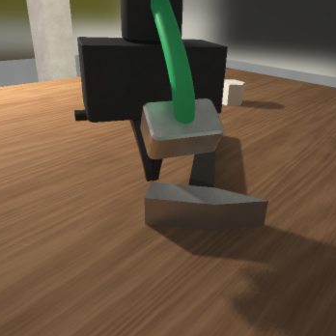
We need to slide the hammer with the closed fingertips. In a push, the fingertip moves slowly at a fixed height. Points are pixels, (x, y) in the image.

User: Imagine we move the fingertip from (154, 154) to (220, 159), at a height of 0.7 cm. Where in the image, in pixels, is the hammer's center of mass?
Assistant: (196, 199)

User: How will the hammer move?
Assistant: It slides, and turns clockwise by about 20° (seen from above).
